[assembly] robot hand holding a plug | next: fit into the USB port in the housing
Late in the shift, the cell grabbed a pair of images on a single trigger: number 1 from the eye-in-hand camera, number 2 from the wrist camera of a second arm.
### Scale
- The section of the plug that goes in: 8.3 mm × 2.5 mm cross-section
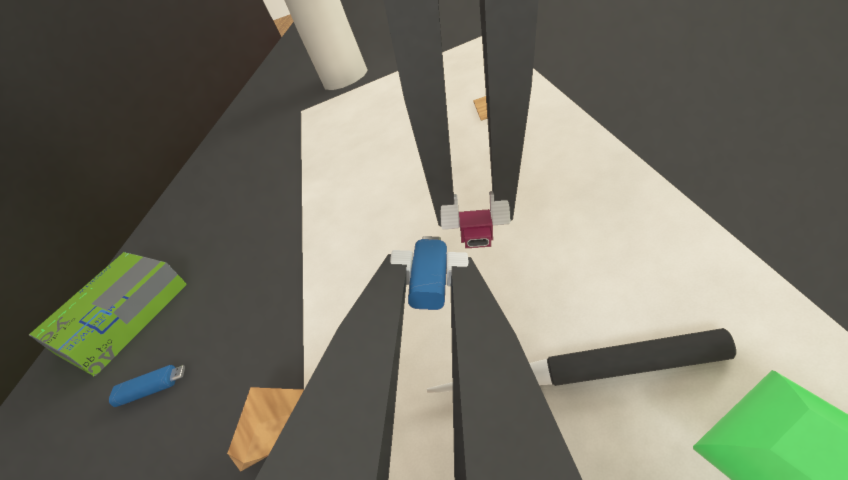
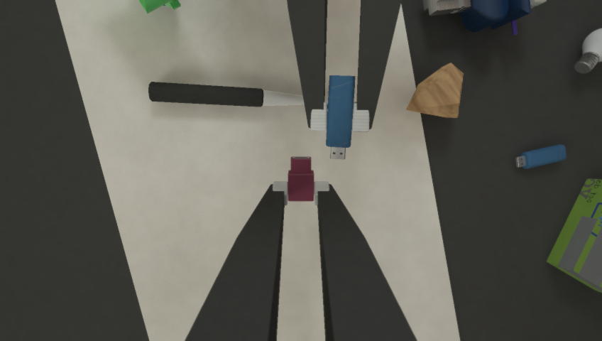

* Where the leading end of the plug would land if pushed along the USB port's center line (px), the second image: [337, 159]
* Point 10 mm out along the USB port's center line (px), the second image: [301, 139]
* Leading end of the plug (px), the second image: [337, 159]
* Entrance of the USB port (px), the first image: [478, 242]
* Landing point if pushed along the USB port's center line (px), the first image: [431, 238]
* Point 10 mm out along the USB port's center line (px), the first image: [479, 254]
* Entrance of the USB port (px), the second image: [301, 157]
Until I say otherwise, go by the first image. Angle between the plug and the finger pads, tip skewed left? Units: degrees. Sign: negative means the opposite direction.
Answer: -1.6
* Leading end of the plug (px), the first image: [431, 238]
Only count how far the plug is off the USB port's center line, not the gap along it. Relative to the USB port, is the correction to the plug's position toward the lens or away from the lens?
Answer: Away from the lens
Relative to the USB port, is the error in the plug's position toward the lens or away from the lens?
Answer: Toward the lens
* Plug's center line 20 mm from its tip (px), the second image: [339, 121]
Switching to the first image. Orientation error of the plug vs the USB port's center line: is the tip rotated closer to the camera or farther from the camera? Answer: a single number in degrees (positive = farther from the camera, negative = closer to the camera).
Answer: -2.1
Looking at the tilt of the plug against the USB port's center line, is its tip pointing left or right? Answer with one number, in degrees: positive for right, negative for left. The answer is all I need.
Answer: 1.9
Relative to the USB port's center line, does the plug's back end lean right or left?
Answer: Left
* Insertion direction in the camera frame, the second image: [0.00, 0.96, 0.28]
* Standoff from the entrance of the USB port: 0.3 mm
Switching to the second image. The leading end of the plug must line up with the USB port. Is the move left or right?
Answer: Left
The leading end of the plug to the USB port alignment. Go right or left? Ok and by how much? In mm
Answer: 19.8 mm left
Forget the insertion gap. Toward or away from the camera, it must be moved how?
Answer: Away from the camera
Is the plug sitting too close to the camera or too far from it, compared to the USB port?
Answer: Too close
